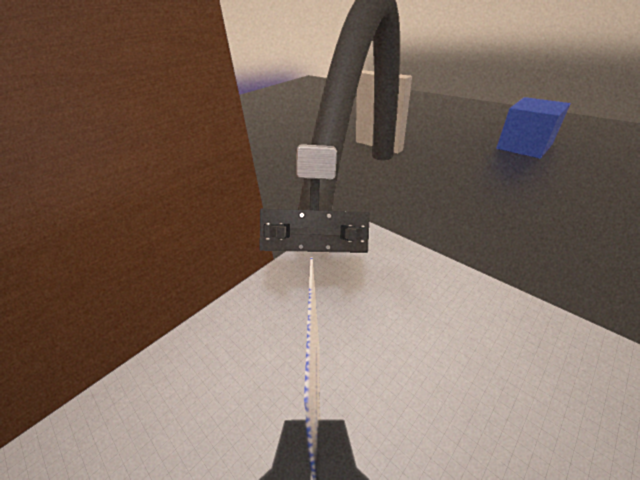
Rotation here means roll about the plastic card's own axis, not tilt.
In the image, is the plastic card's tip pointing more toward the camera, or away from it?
away
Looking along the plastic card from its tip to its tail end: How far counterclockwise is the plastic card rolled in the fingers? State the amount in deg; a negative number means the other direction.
-4
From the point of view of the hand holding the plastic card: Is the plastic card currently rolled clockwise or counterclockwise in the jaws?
counterclockwise
